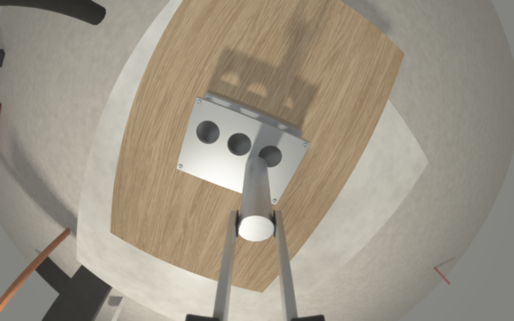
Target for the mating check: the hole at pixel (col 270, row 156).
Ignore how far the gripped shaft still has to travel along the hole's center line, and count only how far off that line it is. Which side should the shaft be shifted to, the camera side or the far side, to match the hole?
The camera side, 11.6 mm.

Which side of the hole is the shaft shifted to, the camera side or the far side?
The far side, 11.6 mm.

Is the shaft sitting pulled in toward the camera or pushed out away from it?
Pushed out away from the camera, 11.6 mm.

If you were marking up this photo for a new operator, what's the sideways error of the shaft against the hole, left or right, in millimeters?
Left, 18.5 mm
